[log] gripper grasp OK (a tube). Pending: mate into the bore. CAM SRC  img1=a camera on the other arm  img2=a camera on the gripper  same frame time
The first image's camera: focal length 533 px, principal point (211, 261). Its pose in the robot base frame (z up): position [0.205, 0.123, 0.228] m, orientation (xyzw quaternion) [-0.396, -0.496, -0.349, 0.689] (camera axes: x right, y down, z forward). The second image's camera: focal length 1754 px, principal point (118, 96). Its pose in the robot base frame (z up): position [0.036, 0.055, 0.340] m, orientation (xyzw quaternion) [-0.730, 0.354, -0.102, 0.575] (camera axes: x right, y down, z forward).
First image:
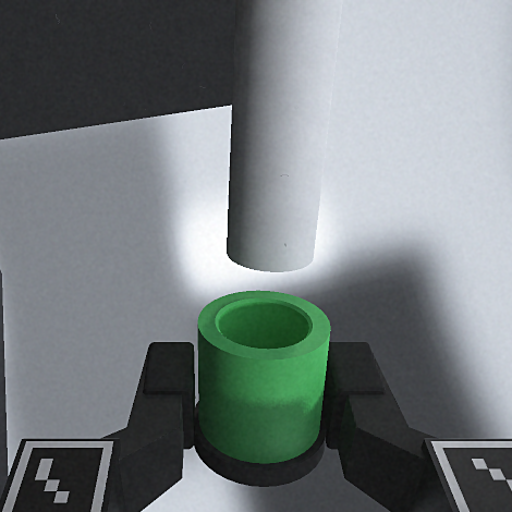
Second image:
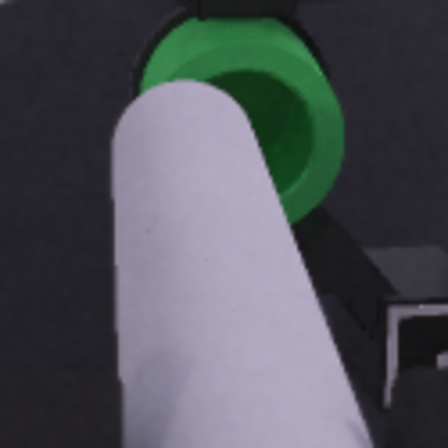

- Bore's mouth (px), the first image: (263, 321)
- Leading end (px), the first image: (269, 253)
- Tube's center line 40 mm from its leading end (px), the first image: (285, 45)
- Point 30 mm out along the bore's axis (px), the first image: (270, 175)
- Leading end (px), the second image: (183, 150)
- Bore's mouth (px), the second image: (244, 140)
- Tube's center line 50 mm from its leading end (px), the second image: (207, 269)
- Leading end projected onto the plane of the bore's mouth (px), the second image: (179, 129)
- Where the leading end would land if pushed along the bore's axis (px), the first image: (267, 300)
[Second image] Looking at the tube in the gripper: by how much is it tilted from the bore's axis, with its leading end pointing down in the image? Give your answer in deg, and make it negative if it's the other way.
1.3
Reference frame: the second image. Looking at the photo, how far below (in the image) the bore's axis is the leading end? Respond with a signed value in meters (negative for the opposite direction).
-0.002
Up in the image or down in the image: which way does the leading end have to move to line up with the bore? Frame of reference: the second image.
Down
